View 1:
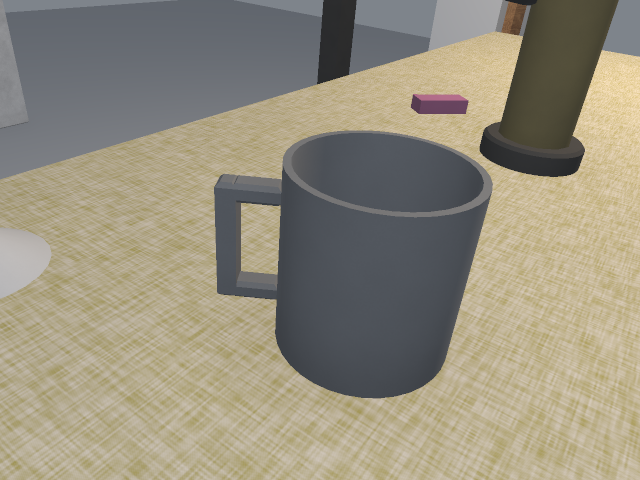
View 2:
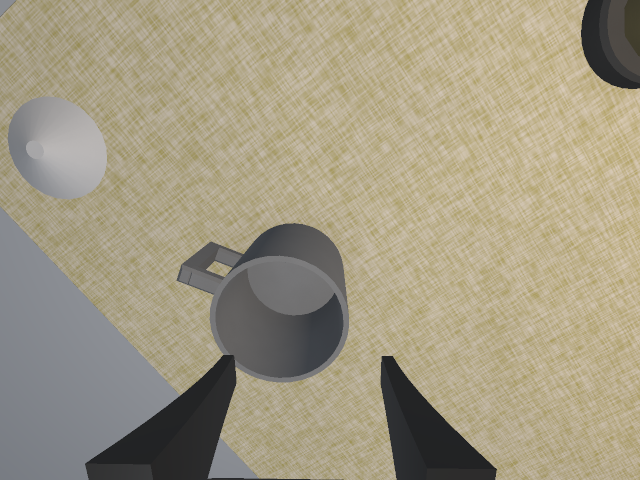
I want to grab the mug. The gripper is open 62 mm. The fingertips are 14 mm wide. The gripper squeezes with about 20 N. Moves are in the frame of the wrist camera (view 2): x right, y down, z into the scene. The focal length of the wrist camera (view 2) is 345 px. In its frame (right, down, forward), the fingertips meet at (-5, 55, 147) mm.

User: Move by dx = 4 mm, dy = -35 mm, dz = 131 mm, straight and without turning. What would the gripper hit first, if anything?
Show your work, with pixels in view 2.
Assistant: Path of the gripper's tip: (307, 368) to (318, 264)
Height above the table: 151 mm to 15 mm
After 120 mm, a finger hits the mug at (237, 274).
Answer: The mug

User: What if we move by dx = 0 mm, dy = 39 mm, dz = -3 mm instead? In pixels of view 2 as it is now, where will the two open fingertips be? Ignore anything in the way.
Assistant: (233, 463) and (382, 465)

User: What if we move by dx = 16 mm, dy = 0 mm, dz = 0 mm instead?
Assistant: (272, 368) and (417, 369)

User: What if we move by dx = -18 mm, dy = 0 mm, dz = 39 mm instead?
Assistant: (220, 341) and (334, 341)

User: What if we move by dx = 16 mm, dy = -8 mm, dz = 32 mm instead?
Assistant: (281, 330) and (401, 330)

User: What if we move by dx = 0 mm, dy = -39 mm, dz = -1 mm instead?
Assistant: (234, 278) and (381, 277)

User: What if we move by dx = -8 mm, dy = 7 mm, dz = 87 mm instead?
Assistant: (255, 330) and (346, 330)

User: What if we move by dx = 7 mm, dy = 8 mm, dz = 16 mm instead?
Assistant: (258, 373) and (389, 374)

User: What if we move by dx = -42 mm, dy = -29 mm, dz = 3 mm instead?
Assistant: (141, 298) and (282, 298)
